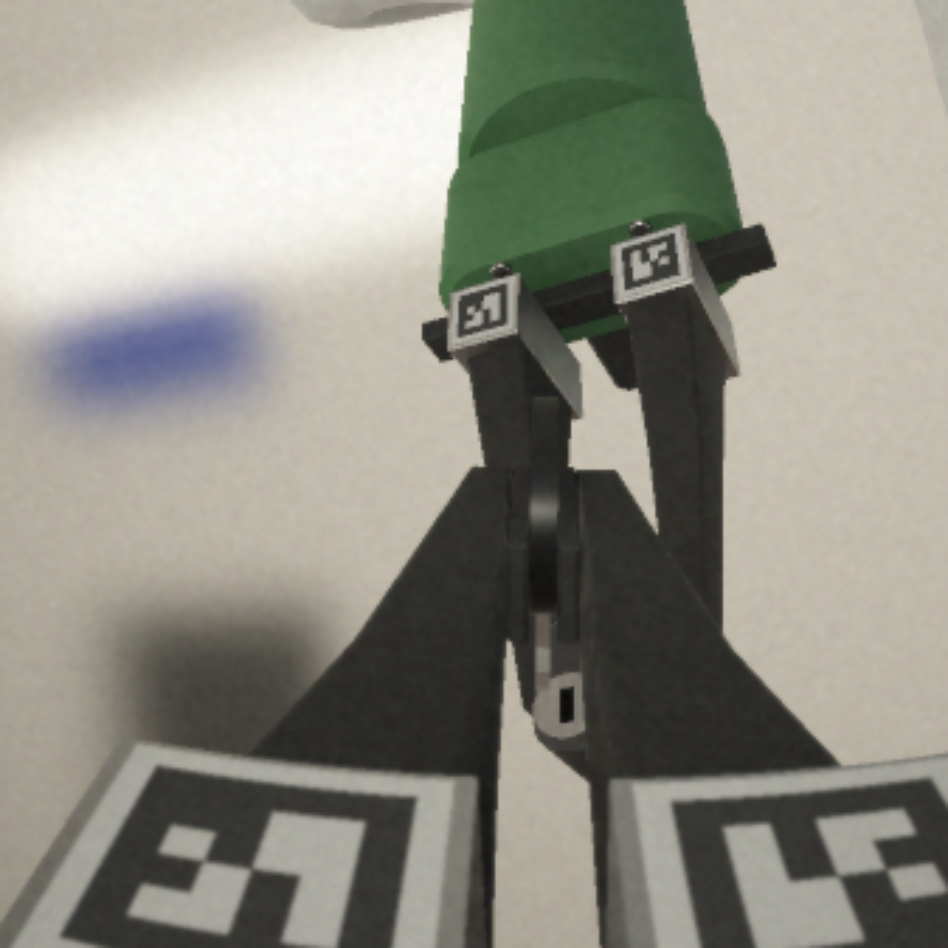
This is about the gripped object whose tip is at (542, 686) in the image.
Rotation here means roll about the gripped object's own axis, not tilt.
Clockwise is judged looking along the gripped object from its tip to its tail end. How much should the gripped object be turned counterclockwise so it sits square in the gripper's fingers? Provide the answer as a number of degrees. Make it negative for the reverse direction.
0
